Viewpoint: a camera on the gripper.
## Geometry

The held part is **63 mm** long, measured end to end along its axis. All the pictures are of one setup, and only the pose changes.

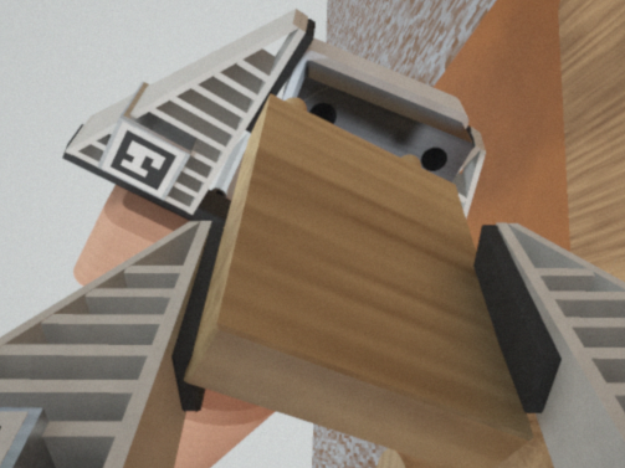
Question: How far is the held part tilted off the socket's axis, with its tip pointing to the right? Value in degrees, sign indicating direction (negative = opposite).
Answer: +1
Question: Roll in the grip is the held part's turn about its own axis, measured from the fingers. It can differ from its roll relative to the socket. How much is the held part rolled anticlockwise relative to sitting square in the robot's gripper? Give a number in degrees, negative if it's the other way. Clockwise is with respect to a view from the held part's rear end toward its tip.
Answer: -27
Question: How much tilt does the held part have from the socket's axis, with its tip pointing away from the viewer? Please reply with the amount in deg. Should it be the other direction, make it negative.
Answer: -2
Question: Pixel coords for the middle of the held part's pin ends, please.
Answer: (352, 136)
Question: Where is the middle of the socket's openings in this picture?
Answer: (379, 138)
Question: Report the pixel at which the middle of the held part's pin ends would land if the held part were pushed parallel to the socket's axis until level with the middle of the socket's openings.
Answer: (351, 124)
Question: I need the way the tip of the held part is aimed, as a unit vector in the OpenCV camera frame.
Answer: [0.03, -0.62, 0.78]

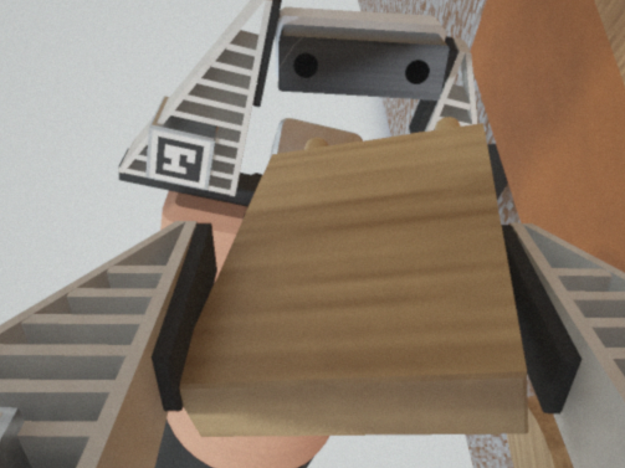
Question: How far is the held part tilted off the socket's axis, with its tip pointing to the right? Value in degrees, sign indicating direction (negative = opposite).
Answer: +9
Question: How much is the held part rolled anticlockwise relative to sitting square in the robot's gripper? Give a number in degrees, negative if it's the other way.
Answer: +14
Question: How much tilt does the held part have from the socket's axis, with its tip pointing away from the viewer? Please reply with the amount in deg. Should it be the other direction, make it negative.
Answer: -2
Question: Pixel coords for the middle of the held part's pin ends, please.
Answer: (380, 137)
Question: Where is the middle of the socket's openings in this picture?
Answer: (361, 69)
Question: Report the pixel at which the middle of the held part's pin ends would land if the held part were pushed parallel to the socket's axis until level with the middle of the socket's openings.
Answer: (370, 92)
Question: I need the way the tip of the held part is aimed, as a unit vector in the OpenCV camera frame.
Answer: [0.15, -0.62, 0.77]

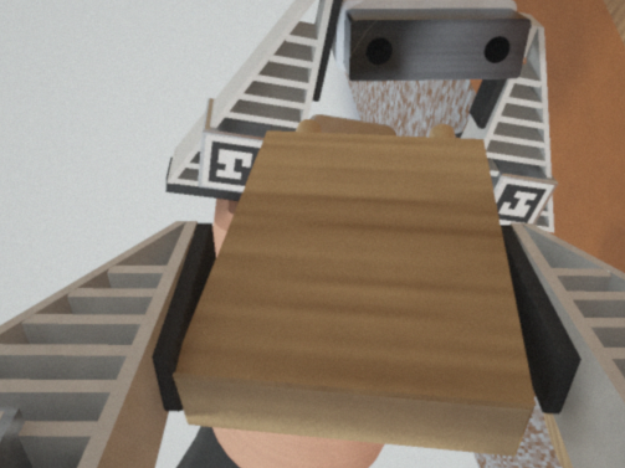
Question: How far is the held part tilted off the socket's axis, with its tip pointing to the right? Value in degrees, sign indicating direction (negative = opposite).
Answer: +11
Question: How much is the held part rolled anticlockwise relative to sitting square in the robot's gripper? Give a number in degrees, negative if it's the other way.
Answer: +2
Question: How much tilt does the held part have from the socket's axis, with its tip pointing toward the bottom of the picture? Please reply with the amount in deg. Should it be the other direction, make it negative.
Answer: -6
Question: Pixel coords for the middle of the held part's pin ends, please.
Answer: (374, 131)
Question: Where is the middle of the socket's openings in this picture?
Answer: (438, 50)
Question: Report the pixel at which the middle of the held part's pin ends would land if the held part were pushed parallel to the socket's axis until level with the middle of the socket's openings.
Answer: (361, 98)
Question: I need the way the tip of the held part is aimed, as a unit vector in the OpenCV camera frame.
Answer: [0.12, -0.65, 0.75]
